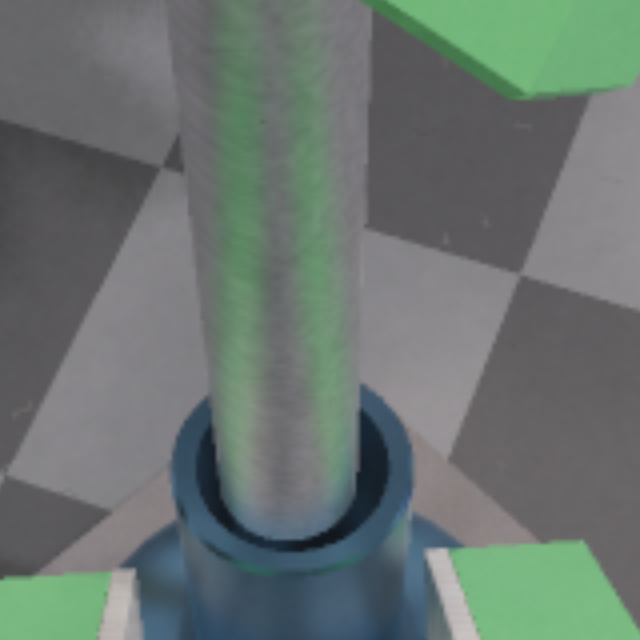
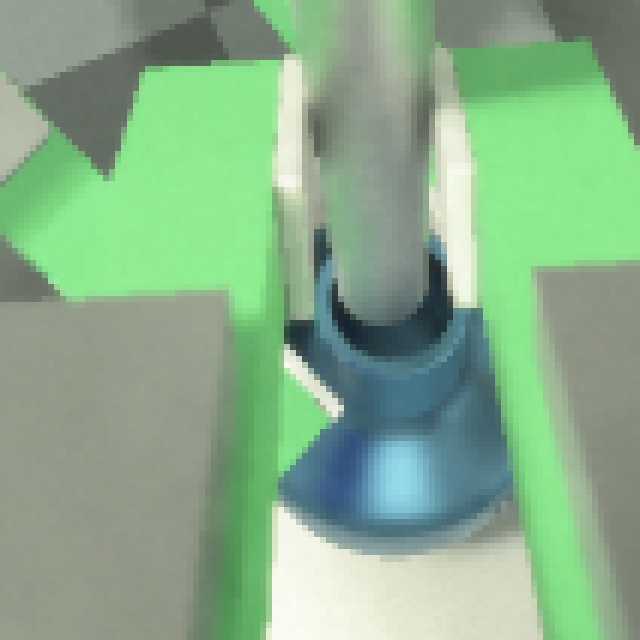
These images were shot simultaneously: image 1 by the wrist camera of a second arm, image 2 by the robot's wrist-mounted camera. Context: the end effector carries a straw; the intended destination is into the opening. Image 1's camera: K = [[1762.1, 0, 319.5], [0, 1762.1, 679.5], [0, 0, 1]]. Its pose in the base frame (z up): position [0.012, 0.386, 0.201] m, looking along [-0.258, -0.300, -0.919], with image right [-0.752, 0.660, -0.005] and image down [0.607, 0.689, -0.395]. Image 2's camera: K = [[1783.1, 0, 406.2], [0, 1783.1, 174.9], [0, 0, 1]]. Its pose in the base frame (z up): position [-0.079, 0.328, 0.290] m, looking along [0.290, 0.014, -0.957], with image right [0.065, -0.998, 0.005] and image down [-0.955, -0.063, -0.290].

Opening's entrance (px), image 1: (292, 465)
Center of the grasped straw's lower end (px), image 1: (288, 479)
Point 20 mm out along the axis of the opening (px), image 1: (286, 315)
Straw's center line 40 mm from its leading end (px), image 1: (273, 125)
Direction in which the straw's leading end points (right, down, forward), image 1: [0.00, 0.39, 0.92]
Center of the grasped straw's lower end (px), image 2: (381, 282)
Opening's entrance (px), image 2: (392, 298)
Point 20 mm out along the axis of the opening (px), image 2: (391, 257)
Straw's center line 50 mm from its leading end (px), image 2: (372, 153)
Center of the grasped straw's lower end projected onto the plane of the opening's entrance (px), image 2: (381, 285)
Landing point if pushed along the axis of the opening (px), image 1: (288, 488)
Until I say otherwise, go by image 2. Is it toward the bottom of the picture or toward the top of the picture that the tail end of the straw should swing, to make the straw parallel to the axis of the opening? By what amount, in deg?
0 deg
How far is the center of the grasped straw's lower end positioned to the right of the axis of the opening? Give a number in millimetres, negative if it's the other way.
-1
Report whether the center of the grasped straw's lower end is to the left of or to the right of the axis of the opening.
Left
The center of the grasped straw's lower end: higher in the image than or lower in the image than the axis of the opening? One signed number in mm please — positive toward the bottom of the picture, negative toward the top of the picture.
-2
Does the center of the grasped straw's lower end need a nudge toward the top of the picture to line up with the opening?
No
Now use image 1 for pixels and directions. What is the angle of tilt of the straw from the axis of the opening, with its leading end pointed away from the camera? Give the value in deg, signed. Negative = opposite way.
1
